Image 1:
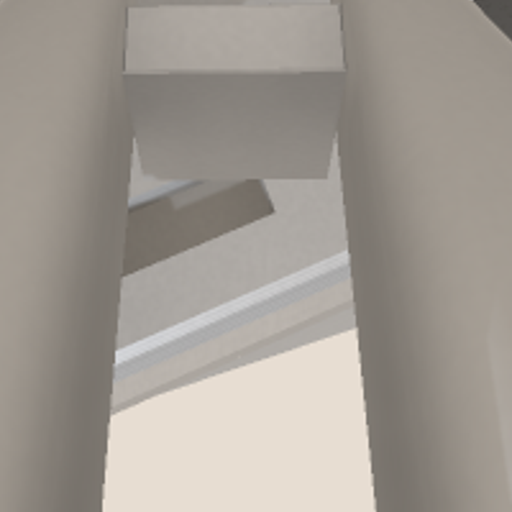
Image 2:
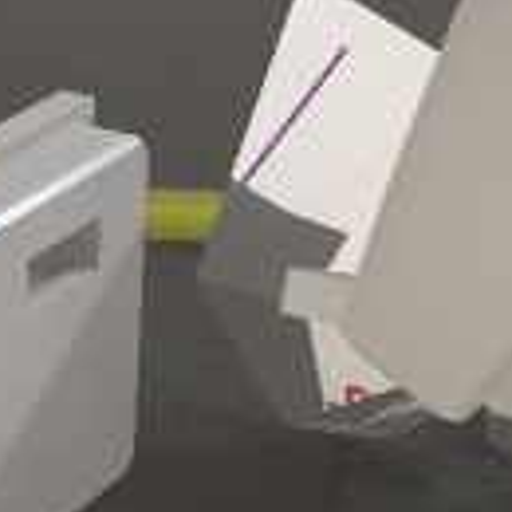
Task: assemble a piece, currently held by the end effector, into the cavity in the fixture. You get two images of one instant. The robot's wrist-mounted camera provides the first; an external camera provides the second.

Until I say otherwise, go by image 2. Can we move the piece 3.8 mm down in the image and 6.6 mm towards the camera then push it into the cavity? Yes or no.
No. That move goes the wrong way. Turn the piece 20° counterclockwise, as seen from its tail end. Move the piece 3.8 mm down in the image and 6.6 mm away from the camera. Then guide it straight in.
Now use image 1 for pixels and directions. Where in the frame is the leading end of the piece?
(235, 150)
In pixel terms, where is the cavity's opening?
(189, 211)
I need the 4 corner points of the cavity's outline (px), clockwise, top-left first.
(103, 209), (251, 148), (275, 212), (121, 277)
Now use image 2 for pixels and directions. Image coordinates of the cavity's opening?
(64, 266)
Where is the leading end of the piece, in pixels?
(310, 291)
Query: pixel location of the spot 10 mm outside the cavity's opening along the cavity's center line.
(135, 282)
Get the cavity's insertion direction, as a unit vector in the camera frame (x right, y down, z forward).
[-0.84, -0.21, 0.50]
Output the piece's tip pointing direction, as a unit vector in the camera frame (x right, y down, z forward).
[-0.83, -0.22, 0.51]
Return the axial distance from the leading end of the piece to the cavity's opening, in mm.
35.1
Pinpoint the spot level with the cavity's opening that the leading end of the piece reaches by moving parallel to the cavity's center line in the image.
(48, 231)
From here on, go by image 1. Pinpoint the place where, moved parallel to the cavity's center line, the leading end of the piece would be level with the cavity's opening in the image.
(243, 249)
